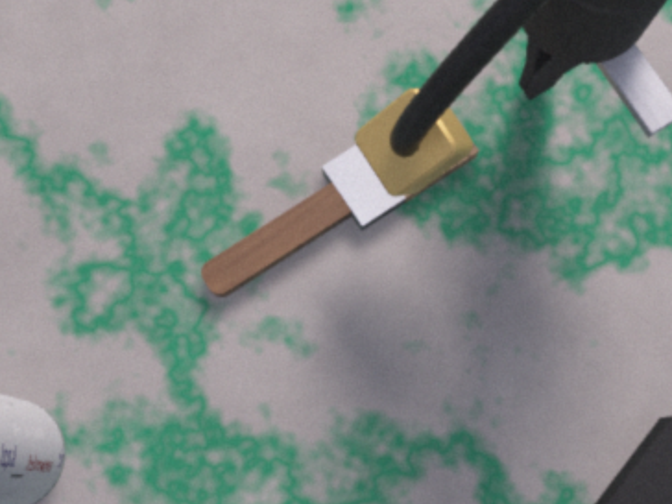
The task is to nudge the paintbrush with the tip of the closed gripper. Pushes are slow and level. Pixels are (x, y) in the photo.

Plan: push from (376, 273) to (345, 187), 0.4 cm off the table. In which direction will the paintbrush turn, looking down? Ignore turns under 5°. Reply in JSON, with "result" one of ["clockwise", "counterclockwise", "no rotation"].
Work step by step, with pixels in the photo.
In the photo, it goes mostly up.
The center of mass is at (350, 194).
The push's line passes through the center of mass.
Pushing up, through the center of mass, slides it with almost no turn.
Answer: {"result": "no rotation"}
